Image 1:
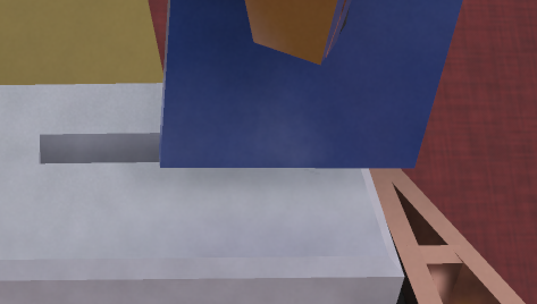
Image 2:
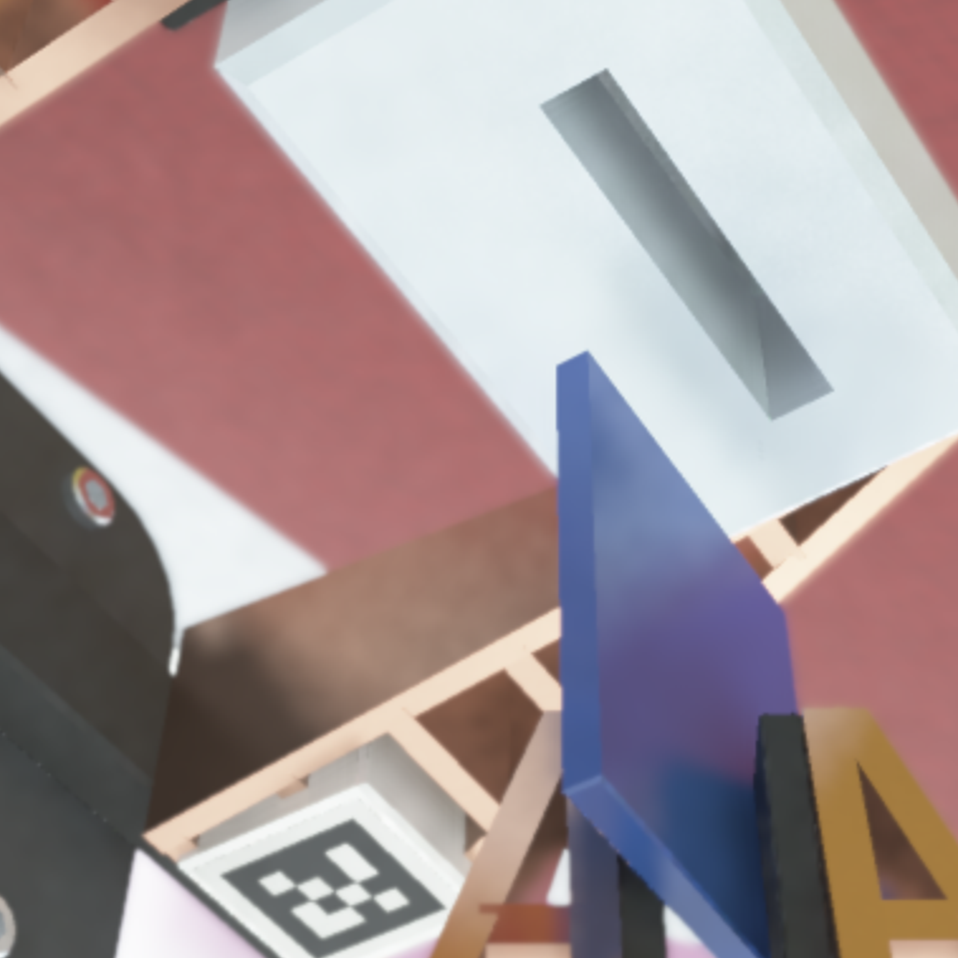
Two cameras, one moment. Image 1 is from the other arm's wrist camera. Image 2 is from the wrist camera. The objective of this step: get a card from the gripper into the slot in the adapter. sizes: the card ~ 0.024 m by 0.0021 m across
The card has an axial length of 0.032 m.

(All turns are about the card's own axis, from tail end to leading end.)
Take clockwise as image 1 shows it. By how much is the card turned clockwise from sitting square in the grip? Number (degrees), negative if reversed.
-31
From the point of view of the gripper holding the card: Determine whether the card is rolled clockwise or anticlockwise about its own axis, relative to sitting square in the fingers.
anticlockwise
